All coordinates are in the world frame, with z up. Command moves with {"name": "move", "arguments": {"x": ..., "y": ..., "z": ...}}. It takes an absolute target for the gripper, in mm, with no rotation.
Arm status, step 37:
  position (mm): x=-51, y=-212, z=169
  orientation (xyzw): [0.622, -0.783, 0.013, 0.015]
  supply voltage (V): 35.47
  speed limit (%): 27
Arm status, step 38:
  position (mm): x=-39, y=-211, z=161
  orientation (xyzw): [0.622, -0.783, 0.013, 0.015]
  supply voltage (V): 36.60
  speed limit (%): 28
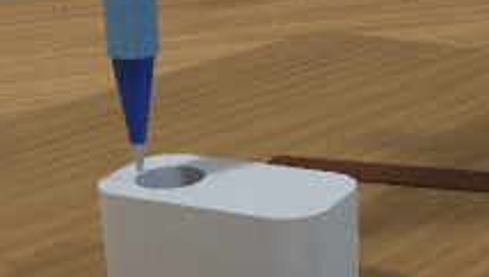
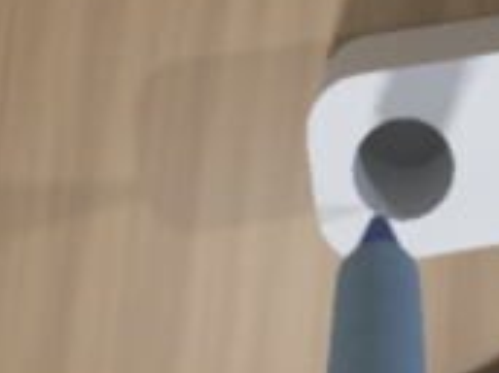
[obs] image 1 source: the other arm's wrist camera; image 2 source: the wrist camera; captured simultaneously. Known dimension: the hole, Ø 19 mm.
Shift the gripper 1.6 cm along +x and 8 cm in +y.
{"name": "move", "arguments": {"x": -23, "y": -131, "z": 161}}
